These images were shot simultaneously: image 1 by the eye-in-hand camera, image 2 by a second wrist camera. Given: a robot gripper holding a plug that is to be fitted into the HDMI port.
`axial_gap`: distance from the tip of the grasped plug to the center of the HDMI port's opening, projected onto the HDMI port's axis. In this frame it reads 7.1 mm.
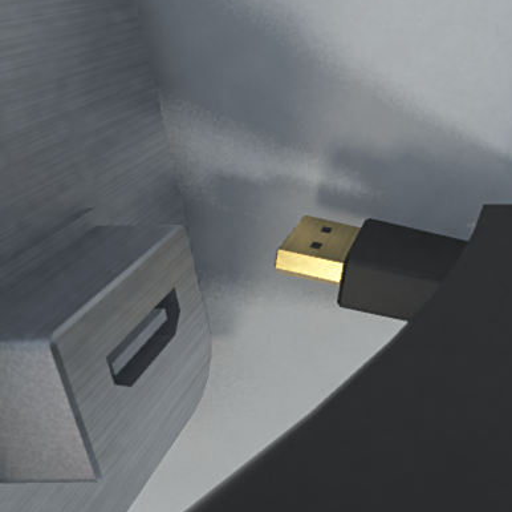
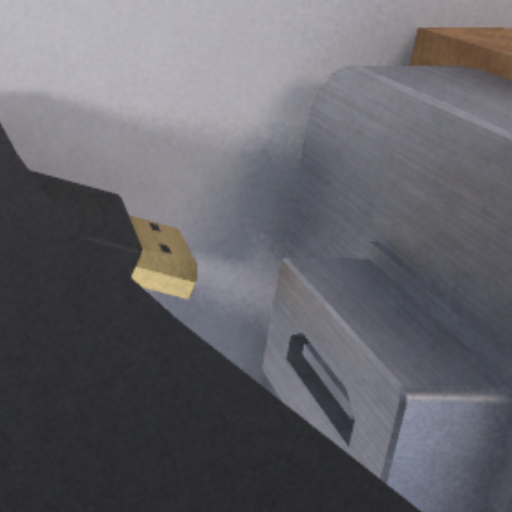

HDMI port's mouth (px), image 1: (149, 339)
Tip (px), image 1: (289, 244)
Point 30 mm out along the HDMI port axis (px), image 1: (427, 336)
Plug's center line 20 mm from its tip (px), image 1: (426, 275)
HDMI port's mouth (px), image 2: (318, 379)
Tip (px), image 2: (182, 258)
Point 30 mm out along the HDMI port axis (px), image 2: (40, 374)
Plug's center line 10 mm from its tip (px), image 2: (115, 240)
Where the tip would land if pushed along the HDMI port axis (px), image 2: (233, 259)
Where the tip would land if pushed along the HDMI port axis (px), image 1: (239, 245)

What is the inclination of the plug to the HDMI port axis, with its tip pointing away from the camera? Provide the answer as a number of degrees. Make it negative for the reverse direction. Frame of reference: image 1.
-7.9

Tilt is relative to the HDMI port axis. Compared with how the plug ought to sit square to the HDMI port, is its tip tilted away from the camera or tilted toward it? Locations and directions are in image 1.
Toward it

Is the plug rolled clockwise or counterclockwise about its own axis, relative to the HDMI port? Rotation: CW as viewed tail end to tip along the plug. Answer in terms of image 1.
Clockwise

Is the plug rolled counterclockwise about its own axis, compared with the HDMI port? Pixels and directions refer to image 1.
No

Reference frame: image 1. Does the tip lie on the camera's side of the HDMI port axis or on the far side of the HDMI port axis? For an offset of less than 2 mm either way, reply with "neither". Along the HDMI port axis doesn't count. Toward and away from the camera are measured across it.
Far side
